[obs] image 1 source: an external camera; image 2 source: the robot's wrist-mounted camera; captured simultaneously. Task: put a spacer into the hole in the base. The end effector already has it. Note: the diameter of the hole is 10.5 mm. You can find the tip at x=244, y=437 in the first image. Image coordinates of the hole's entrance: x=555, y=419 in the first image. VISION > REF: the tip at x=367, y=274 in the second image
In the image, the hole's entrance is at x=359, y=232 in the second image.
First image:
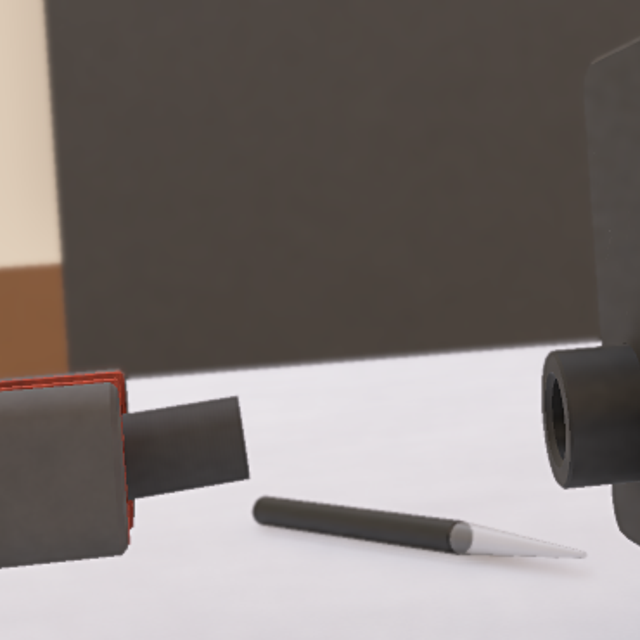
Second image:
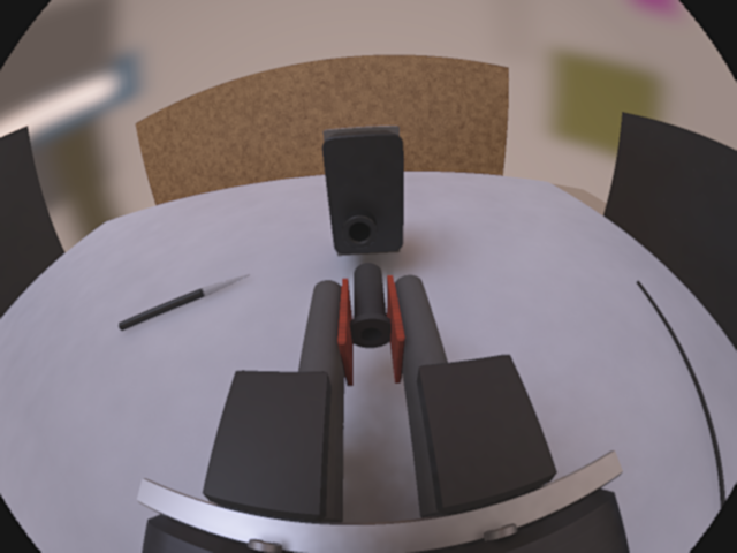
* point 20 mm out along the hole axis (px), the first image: x=395, y=434
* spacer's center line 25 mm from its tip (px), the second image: x=370, y=328
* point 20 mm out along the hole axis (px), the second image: x=360, y=253
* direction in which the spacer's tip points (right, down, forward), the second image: [-0.03, -0.65, 0.76]
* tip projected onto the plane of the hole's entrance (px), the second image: x=364, y=229
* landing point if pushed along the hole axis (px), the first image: x=558, y=407
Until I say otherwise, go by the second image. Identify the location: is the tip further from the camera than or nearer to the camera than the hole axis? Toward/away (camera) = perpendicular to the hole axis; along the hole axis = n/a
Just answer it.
nearer
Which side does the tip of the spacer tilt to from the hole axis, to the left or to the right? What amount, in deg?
right, 0.2°
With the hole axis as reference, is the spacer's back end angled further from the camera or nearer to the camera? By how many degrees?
further, 4.3°
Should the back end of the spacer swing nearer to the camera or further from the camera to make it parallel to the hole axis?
nearer
